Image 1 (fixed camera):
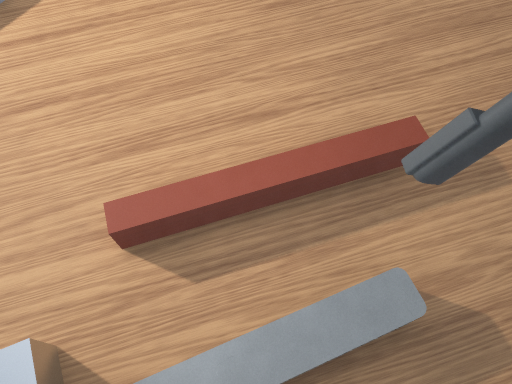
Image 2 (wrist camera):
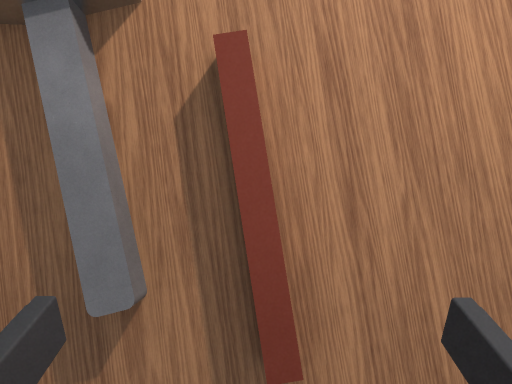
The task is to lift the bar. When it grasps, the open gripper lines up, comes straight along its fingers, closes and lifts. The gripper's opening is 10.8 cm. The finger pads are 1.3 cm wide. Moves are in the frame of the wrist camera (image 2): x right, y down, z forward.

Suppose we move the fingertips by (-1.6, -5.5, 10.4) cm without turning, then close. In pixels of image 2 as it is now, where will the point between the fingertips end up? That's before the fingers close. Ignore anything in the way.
(227, 159)

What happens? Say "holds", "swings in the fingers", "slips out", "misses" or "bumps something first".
holds

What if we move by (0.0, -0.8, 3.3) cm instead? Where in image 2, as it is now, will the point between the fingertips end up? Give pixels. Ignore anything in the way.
(254, 264)

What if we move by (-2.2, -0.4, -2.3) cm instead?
(153, 338)

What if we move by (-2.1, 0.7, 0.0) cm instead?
(179, 343)
